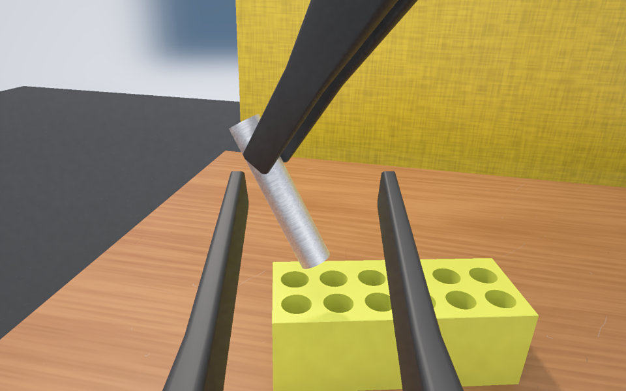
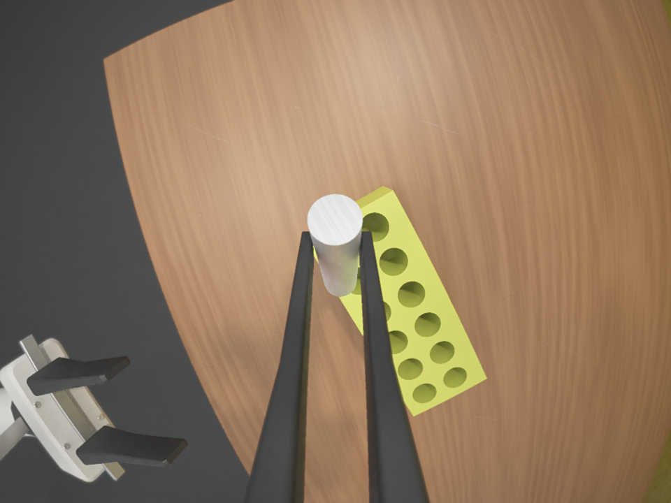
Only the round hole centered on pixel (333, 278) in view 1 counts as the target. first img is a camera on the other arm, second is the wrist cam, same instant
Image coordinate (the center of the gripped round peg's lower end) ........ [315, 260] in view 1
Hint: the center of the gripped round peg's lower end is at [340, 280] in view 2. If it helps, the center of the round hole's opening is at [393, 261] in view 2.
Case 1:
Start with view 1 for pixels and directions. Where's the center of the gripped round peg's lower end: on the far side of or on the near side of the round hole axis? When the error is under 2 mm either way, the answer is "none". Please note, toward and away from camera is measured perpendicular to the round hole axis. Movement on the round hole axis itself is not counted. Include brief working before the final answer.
View 1: tip at [315, 260], round hole at [333, 278]
View 2: tip at [340, 280], round hole at [393, 261]
Let g be the gap along the axis, d the offset away from view 1's camera, and s the offset to the right in view 1
s ≈ -11.7 mm
In view 1 it looks 9.7 mm out along the axis: 0.82 g + 0.57 d + 0.01 s = 9.7
In view 2 it looks -31.8 mm across the axis (right is positive): 0.99 d - 0.12 s = -31.8
Solving: g = 35.3 mm, d = -33.5 mm
So: near side
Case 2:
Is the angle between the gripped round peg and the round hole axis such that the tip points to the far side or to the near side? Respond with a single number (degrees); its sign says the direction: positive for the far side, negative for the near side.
-12
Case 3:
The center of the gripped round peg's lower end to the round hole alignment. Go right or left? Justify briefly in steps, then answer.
Tip at [315, 260], round hole at [333, 278]
Gap along the axis ≈ 35.2 mm
Pushed straight in, it lands at [314, 308]
Its miss has a component of 17.8 px left
Scale that way ≈ 1.52 px/mm
Offset = 17.8 / 1.52 = 11.7 mm
So: right
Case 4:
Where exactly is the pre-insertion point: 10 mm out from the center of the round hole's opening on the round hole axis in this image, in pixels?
[334, 266]
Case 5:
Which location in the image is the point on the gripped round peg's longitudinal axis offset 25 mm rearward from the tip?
[297, 224]
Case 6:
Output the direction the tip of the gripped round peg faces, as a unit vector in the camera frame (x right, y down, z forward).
[0.44, 0.88, 0.17]
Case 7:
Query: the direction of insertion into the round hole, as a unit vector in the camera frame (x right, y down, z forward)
[-0.03, 0.91, 0.41]
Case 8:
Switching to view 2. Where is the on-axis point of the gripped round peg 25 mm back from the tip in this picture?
[339, 269]
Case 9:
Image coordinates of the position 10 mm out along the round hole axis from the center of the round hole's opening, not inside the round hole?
[395, 265]
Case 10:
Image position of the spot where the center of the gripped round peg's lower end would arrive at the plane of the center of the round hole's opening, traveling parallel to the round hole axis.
[340, 264]
